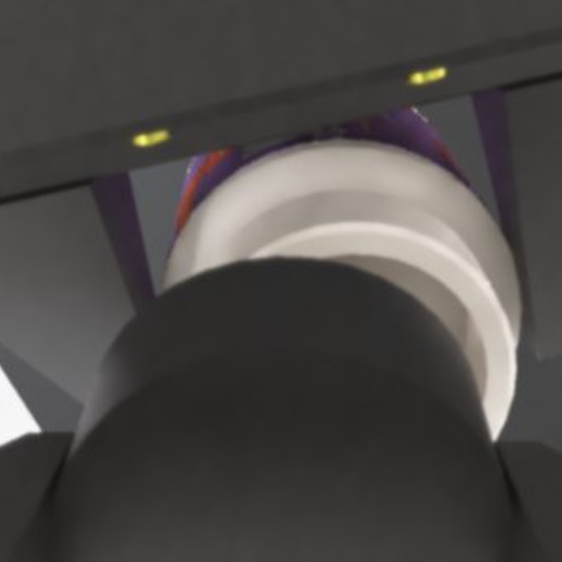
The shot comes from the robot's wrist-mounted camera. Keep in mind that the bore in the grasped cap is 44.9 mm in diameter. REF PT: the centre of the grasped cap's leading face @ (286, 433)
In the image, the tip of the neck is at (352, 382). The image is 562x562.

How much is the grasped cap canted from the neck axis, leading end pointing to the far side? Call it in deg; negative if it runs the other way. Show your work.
If it were straight, the grasped cap would be seen about 30° from end-on
It's seen about 35° from end-on
Its tail end leans 35 - 30 = 5° to the far side, so its leading end points to the near side
Final answer: -5

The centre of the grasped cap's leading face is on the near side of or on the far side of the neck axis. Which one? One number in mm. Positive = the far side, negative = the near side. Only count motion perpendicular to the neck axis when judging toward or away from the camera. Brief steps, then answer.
Leading end at (286, 433), neck at (352, 382)
Gap along the axis ≈ 10.0 mm
Pushed straight on, it lands at (284, 393)
Its miss has a component of 3.5 px to the far side
Scale that way ≈ 6.86 px/mm
Offset = 3.5 / 6.86 = 0.5 mm
Final answer: 0.5

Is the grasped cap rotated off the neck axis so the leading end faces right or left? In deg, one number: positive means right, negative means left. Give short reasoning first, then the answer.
Leading end at (286, 433)
20 mm back along its center line: (283, 545)
If it were straight, that would be at (291, 532)
The difference has a component of 9.6 px left
At about 9.62 px/mm, that's 9.6 / 9.62 = 1.0 mm
Its tail end leans asin(1.0 / 20) = 3° that way, so its leading end points right
Final answer: 3

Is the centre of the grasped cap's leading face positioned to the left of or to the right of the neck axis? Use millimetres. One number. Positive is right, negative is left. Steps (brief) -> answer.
Leading end at (286, 433), neck at (352, 382)
Gap along the axis ≈ 10.0 mm
Pushed straight on, it lands at (284, 393)
Its miss has a component of 69.2 px left
Scale that way ≈ 7.61 px/mm
Offset = 69.2 / 7.61 = 9.1 mm
Final answer: -9.1

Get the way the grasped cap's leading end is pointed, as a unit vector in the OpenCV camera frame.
[-0.02, -0.35, 0.94]

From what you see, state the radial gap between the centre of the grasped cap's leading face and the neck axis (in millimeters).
9.1 mm
